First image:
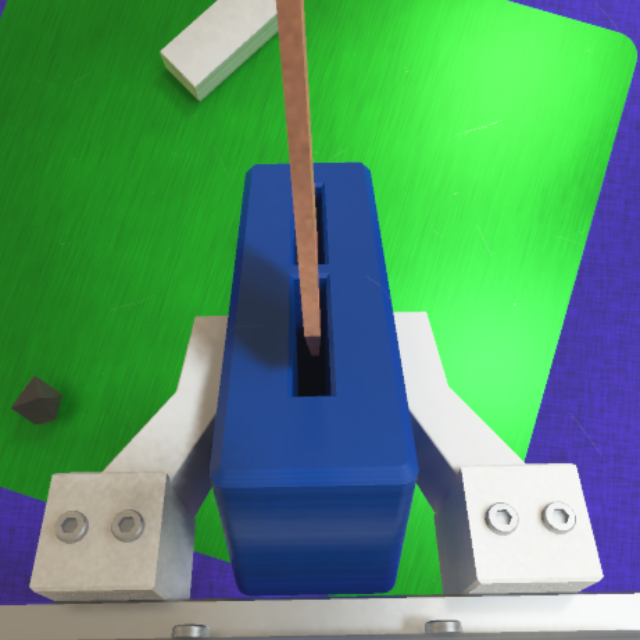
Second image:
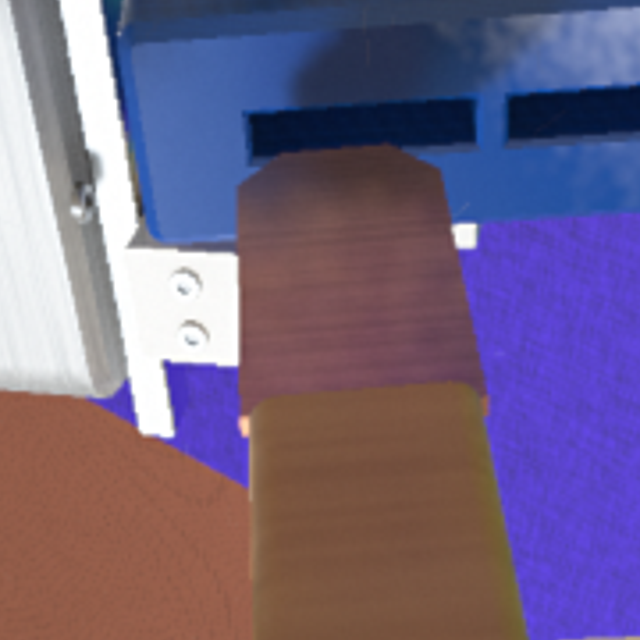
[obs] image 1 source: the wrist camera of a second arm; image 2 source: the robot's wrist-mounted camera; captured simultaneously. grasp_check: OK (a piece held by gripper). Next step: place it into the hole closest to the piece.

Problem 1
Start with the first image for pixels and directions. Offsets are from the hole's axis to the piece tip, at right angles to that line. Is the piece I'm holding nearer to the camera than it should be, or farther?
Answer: It's nearer than it should be.

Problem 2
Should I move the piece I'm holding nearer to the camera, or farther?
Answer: I should move it farther.

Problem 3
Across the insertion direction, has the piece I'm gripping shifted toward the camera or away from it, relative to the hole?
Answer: It has shifted toward the camera.

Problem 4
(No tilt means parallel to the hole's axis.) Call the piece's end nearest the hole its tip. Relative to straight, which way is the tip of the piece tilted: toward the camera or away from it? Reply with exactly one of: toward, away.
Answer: toward

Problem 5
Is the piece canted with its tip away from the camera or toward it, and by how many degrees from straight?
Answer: Tip toward the camera, 2°

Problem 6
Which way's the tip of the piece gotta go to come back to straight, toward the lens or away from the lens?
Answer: Away

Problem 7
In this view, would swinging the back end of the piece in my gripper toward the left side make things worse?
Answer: Yes
